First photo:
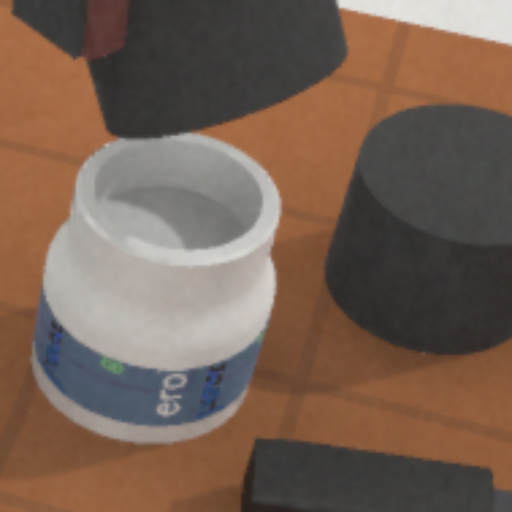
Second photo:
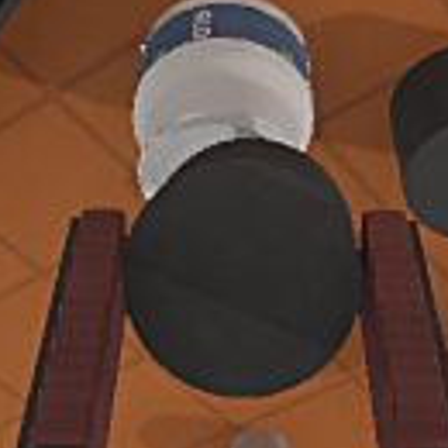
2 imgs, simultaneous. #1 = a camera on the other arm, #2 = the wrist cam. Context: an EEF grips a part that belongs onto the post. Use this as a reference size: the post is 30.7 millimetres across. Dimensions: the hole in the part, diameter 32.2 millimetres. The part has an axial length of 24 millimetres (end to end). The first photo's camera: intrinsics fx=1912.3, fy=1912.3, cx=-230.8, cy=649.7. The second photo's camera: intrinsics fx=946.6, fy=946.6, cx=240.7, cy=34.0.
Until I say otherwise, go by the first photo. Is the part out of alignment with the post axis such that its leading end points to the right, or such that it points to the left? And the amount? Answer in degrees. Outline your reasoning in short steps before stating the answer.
Leading end at (225, 90)
10 mm back along its center line: (207, 22)
If it were straight, that would be at (239, 30)
The difference has a component of 32.8 px to the left
At about 7.19 px/mm, that's 32.8 / 7.19 = 4.6 mm
Its rear end leans asin(4.6 / 10) = 27° that way, so its leading end points to the right
So: Right, 27 degrees

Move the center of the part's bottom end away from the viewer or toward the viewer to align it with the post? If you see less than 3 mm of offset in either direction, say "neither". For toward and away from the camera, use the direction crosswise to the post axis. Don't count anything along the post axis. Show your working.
The first photo: leading end at (225, 90), post at (178, 193)
The second photo: leading end at (250, 239), post at (221, 176)
Let g be the gap along the axis, d the offset away from the first photo's camera, and s the offset to the right in the first photo
s ≈ 3.3 mm
In the first photo it looks 15.3 mm out along the axis: 0.78 g + 0.63 d = 15.3
In the second photo it looks 10.4 mm out along the axis: 0.68 g - 0.5 d + 0.53 s = 10.4
Solving: g = 16.0 mm, d = 4.5 mm
So: Toward

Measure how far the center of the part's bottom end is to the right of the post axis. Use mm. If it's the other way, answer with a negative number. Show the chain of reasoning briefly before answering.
Leading end at (225, 90), post at (178, 193)
Gap along the axis ≈ 16.1 mm
Pushed straight on, it lands at (204, 178)
Its miss has a component of 22.0 px to the right
Scale that way ≈ 6.74 px/mm
Offset = 22.0 / 6.74 = 3.3 mm
So: 3.3

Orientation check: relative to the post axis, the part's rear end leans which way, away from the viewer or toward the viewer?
Away
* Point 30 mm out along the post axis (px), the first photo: (216, 20)
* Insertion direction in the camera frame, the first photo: [-0.01, 0.60, 0.80]
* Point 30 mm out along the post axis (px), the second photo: (216, 307)
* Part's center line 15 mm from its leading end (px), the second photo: (244, 262)
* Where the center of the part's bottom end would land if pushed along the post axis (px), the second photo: (250, 175)

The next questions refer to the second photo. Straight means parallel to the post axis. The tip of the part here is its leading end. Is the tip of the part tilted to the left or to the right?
The tip is tilted to the right.
